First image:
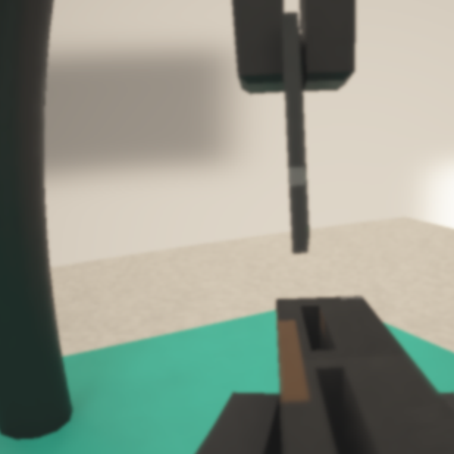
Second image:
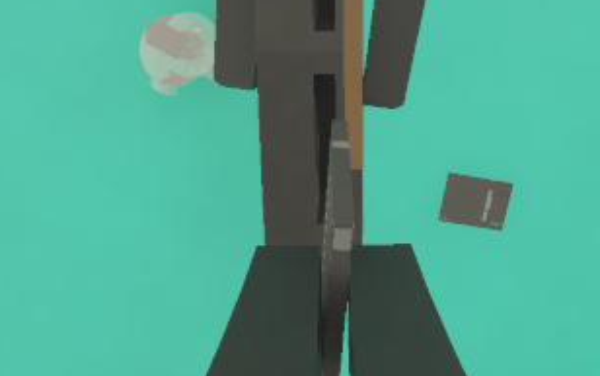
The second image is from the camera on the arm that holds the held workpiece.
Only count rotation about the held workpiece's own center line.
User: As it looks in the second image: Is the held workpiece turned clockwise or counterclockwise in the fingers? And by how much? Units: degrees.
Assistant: Clockwise, 5°
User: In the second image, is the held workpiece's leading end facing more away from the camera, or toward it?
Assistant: Away
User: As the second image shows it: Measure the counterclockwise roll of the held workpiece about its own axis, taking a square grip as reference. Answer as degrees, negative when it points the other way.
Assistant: -5
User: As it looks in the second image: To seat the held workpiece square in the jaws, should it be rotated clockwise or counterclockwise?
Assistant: Counterclockwise
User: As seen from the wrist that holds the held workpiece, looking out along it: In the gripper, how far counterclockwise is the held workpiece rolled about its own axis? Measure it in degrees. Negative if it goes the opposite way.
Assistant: -5
